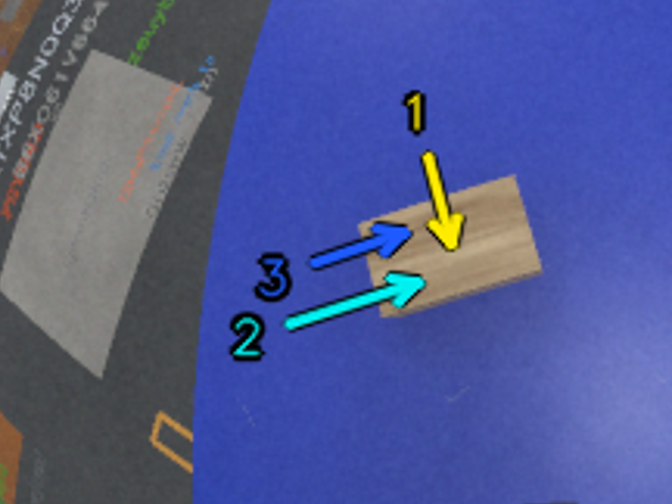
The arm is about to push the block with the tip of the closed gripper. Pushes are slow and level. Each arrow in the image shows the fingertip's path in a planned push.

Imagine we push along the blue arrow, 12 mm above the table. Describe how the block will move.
It slides, and turns clockwise by about 15° (seen from above).
